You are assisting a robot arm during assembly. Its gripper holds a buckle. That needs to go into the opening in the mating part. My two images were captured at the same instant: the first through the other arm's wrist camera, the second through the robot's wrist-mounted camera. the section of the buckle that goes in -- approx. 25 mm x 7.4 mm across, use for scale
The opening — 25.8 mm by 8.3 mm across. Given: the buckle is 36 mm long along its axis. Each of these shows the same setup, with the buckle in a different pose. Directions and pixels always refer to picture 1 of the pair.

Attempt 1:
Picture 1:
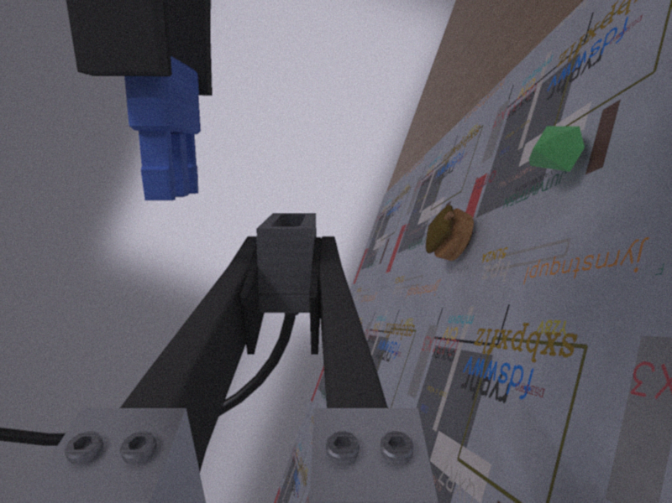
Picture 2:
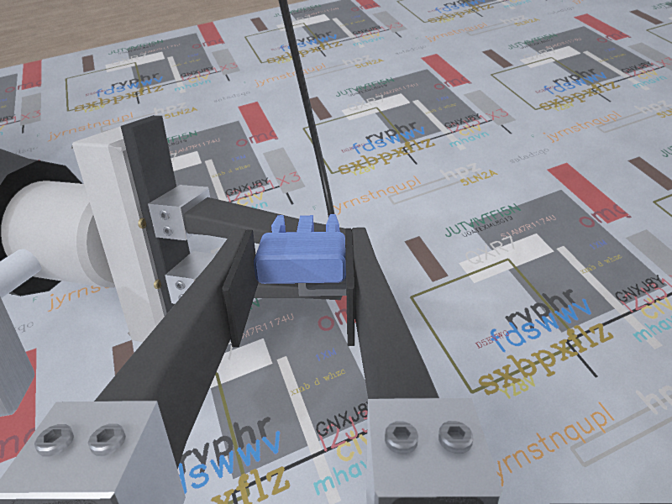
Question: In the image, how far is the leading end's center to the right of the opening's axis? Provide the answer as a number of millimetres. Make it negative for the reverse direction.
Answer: -33

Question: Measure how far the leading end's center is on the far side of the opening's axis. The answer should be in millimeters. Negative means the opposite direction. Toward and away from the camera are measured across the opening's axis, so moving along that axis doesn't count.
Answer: -3

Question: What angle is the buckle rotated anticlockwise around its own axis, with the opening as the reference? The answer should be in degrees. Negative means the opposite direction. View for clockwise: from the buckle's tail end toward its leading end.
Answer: 0.0

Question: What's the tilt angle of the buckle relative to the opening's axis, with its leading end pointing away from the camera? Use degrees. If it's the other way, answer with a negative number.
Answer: 0.0
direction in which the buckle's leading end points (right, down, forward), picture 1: [0.00, 0.98, 0.22]

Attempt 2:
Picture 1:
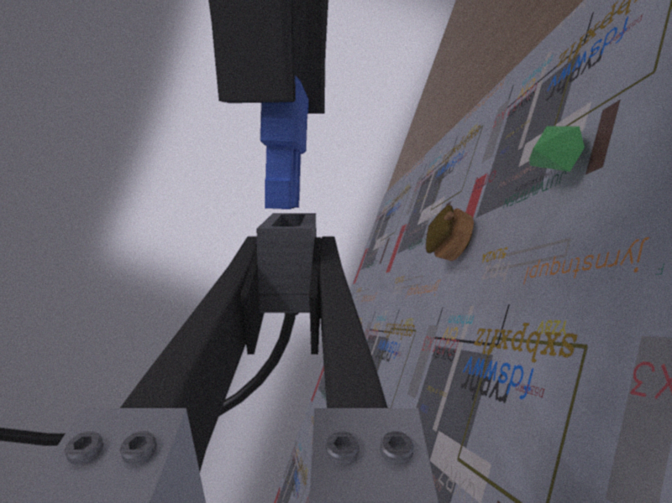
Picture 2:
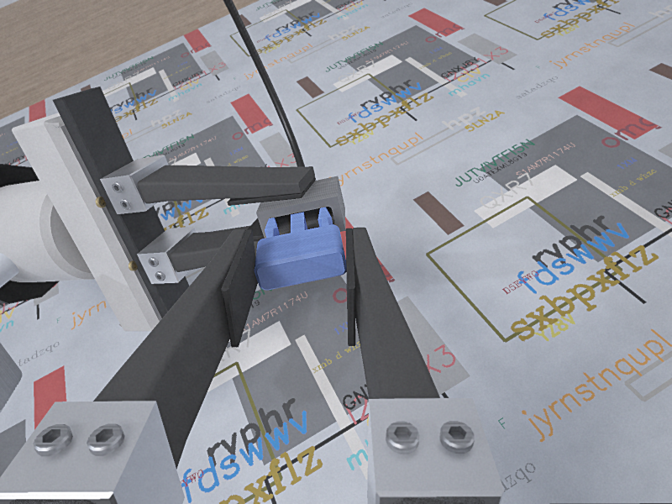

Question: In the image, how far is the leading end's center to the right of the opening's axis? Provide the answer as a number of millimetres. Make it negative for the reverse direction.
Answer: -2

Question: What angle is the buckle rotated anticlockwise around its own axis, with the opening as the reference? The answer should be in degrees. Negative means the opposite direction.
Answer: -2.1

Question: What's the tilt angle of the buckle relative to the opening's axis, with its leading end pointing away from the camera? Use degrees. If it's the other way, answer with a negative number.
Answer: -4.8
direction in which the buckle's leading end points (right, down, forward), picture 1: [-0.05, 0.99, 0.13]

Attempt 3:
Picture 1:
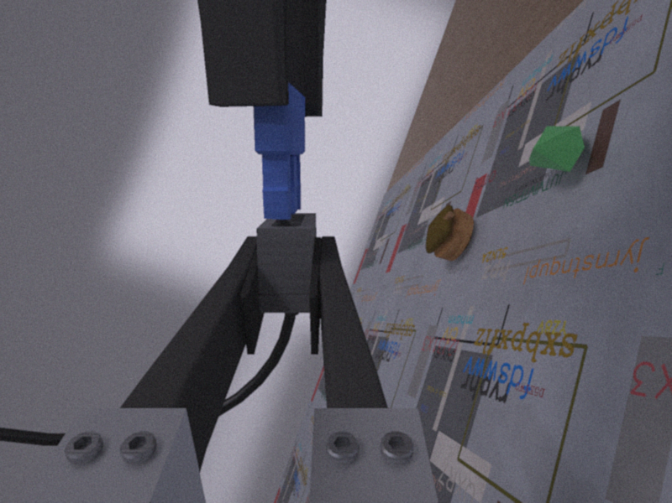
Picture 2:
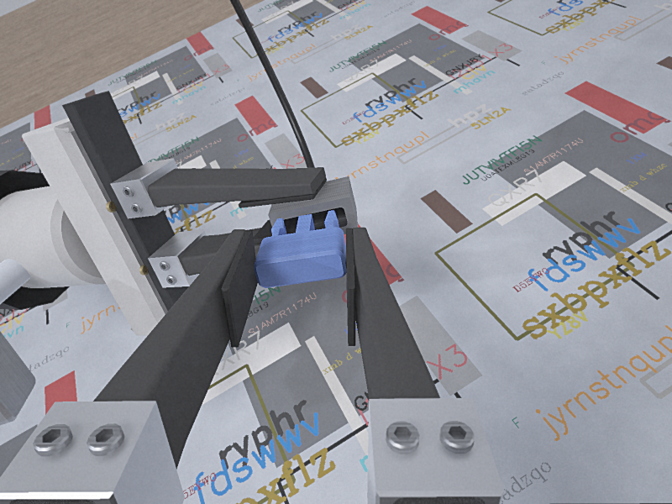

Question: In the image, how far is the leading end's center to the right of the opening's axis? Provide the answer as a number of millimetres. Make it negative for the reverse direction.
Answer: -2

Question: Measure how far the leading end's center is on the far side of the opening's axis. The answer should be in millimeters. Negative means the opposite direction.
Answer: -2

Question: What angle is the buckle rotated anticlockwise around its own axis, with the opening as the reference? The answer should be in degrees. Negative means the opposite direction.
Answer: -4.0

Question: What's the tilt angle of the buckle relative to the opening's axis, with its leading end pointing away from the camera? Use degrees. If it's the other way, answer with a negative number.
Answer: +0.1
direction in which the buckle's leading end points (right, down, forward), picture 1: [0.00, 0.98, 0.22]

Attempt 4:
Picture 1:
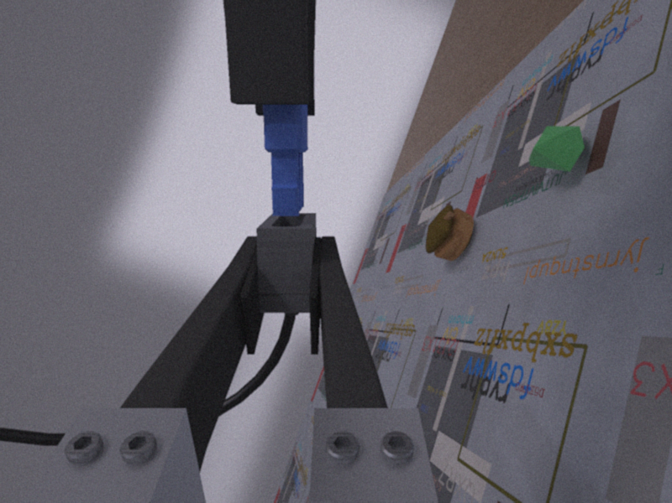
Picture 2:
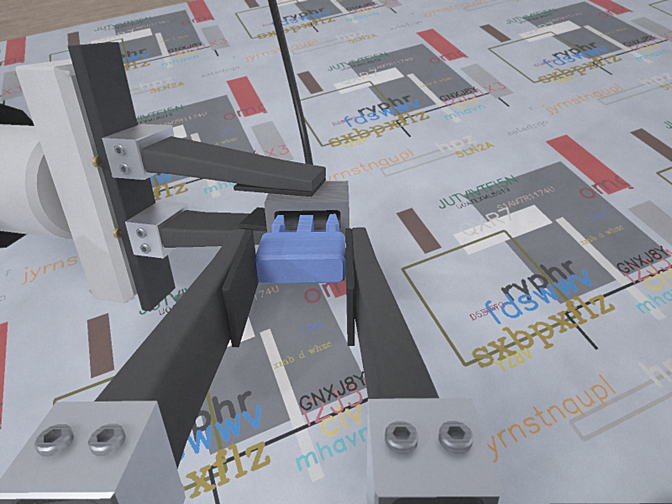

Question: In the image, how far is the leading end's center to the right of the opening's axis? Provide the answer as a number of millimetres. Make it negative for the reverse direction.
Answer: 0

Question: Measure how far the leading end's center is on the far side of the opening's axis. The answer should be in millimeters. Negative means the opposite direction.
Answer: 0

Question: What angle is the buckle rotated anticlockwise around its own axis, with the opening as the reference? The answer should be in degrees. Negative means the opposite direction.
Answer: 0.0

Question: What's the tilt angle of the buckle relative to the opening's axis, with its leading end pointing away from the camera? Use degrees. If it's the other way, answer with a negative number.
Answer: 0.0
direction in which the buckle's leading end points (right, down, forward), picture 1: [0.00, 0.98, 0.22]

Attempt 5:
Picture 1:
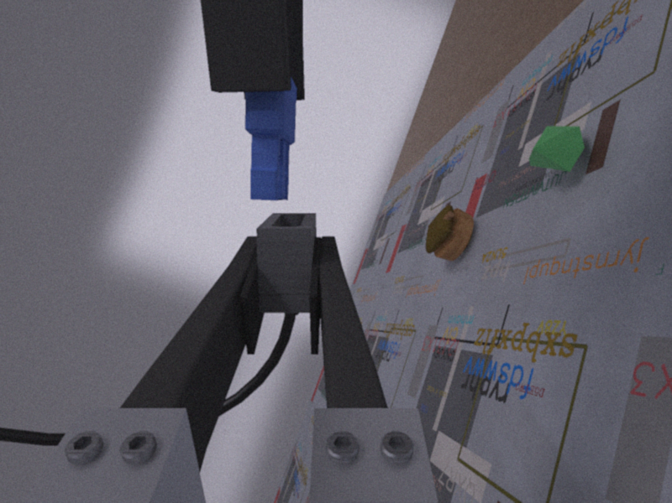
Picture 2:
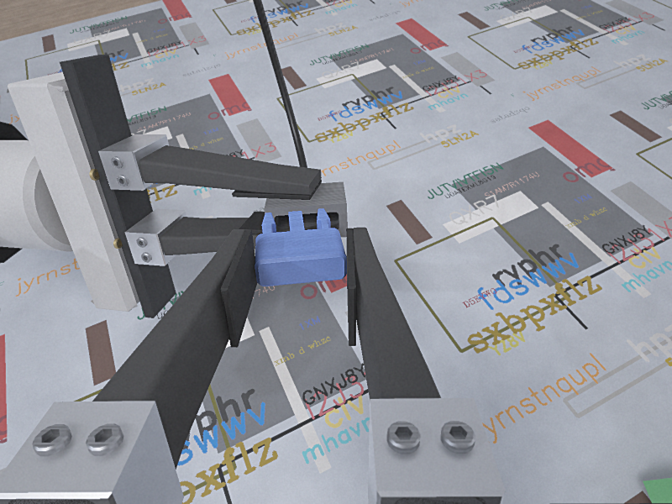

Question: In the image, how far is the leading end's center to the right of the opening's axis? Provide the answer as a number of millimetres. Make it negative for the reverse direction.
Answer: -6

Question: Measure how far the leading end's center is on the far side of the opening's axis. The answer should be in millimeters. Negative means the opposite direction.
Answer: -3

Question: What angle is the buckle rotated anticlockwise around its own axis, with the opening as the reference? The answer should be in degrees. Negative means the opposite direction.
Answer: -1.8

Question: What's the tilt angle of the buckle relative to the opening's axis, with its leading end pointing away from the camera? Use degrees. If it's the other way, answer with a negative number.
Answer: -4.9
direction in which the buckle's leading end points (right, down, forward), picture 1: [-0.04, 0.99, 0.13]

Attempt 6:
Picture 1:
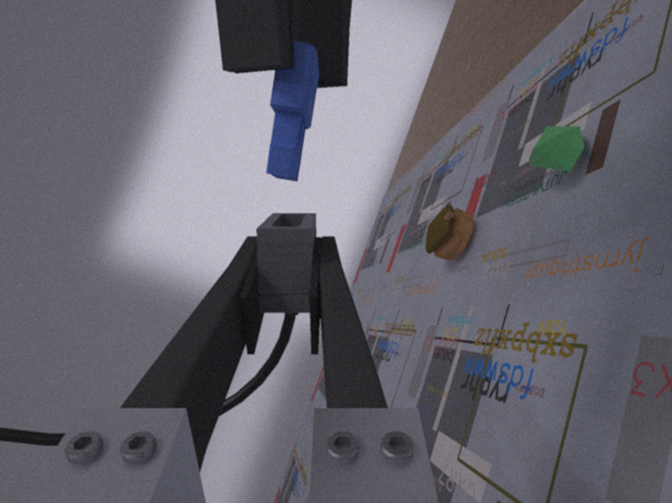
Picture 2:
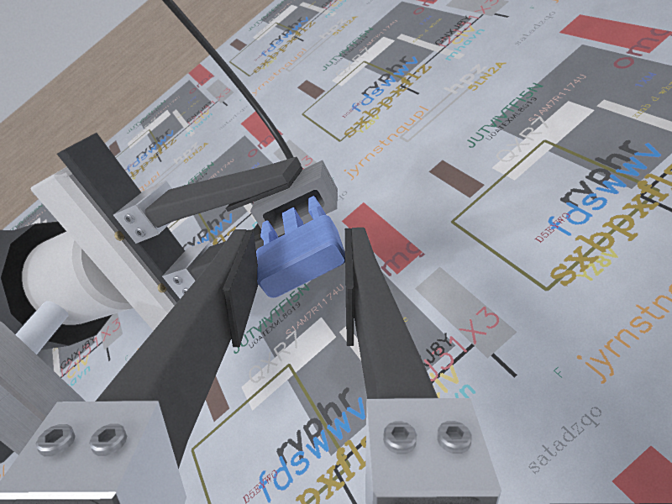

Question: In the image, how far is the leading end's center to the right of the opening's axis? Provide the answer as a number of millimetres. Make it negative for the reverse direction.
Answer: -2

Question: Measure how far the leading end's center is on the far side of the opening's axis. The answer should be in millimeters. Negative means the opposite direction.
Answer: +2

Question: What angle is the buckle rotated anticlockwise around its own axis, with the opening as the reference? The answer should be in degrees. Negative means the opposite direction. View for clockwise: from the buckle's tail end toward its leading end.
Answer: 0.0

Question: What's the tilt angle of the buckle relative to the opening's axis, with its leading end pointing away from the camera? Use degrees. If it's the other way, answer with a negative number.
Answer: -5.6
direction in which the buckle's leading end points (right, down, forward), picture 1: [-0.16, 0.98, 0.10]
